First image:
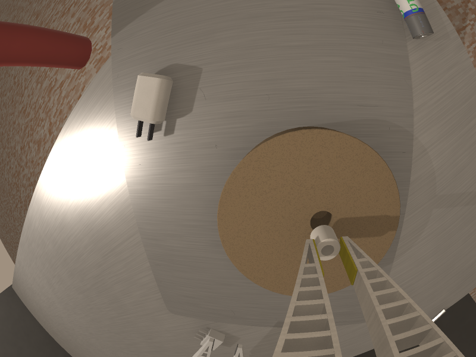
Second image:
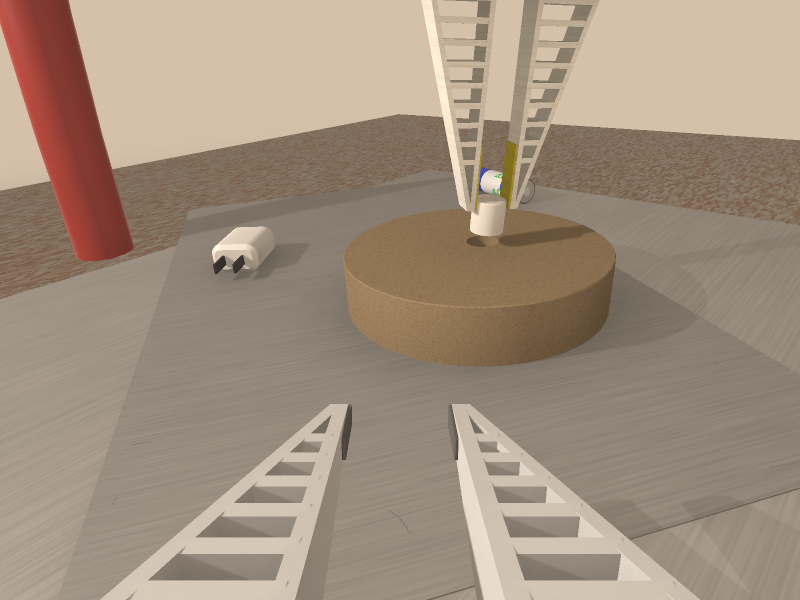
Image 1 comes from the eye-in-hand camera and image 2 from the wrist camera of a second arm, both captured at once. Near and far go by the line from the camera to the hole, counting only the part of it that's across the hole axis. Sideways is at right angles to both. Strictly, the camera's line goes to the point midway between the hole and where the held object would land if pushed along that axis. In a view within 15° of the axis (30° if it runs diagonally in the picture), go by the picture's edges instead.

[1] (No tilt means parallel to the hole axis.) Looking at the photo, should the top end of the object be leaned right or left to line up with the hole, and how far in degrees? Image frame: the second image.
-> Left, 5°

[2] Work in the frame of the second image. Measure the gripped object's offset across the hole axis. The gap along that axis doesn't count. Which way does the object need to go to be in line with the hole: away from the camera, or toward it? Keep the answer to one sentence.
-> It needs to go away from the camera.

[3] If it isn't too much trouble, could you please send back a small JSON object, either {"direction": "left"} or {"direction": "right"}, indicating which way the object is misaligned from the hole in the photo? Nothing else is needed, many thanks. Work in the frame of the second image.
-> {"direction": "right"}

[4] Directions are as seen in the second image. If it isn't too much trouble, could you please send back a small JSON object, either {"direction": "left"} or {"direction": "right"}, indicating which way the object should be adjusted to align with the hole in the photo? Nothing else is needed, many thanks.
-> {"direction": "left"}

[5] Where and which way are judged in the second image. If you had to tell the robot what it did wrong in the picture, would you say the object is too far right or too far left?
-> I'd say it's too far right.
